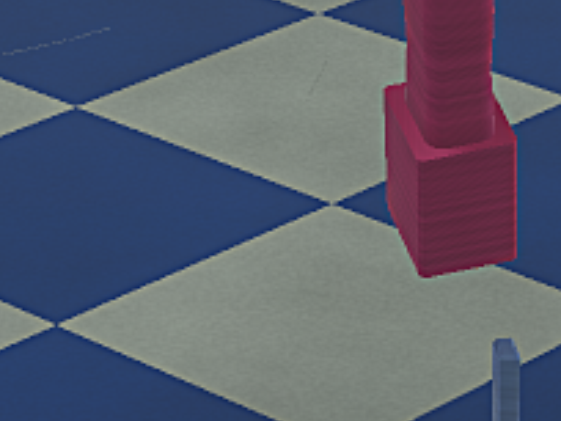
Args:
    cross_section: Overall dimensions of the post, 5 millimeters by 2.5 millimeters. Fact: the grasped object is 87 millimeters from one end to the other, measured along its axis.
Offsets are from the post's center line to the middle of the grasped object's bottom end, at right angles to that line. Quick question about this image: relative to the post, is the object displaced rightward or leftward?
It's displaced leftward.
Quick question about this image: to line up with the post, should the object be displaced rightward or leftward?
It should be displaced rightward.
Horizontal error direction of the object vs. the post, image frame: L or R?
L
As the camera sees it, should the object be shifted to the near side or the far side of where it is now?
the near side
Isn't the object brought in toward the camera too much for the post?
No
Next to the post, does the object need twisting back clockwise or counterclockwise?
clockwise
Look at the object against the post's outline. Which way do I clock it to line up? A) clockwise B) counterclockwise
A
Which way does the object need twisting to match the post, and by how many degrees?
Clockwise, 9°
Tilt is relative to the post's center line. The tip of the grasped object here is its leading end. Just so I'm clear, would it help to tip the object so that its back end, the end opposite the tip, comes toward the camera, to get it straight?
No
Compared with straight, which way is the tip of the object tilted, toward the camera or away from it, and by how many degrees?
Away from the camera, 15°
